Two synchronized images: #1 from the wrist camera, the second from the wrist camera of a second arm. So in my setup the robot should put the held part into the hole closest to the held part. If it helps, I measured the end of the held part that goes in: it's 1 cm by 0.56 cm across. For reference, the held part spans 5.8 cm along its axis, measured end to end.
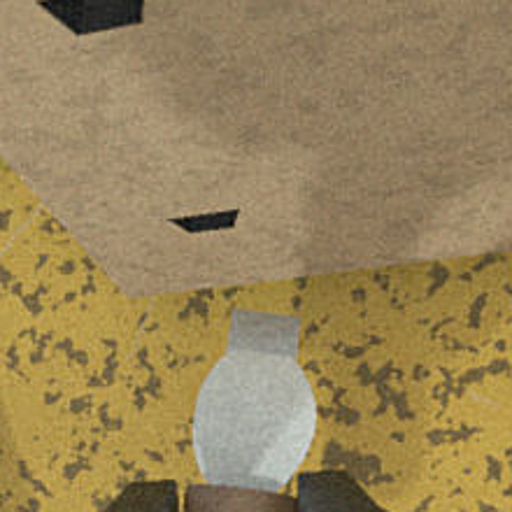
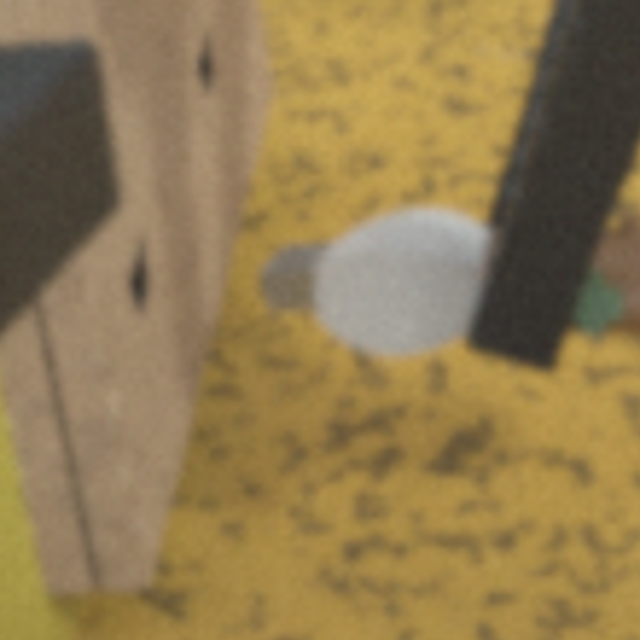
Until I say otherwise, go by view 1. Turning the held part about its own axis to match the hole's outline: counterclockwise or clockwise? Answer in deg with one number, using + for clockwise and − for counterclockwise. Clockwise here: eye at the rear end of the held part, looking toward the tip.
-14

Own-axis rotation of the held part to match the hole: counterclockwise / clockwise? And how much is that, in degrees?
14 degrees counterclockwise

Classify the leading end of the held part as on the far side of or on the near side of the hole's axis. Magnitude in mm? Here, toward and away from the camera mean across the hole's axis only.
4.0 mm to the far side

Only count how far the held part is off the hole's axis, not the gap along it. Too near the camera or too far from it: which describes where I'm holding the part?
Too far from it.

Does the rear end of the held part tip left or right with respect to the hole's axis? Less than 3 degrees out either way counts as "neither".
Left
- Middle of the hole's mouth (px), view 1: (207, 222)
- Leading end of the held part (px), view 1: (264, 318)
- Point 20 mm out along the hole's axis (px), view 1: (212, 356)
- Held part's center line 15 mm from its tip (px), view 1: (252, 417)
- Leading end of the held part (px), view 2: (274, 280)
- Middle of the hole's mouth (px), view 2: (140, 281)
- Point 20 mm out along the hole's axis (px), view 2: (317, 271)
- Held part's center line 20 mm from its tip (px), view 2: (442, 280)
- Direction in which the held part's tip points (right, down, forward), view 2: [-0.98, 0.01, 0.19]
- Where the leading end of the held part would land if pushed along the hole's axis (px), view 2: (157, 287)
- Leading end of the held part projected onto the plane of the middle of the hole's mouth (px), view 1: (260, 229)

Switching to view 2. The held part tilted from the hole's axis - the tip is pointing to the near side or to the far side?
Far side

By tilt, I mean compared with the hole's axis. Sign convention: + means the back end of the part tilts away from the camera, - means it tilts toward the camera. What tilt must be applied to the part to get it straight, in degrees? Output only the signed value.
+9

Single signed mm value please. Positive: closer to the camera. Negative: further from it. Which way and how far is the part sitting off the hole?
-8.7

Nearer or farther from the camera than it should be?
farther
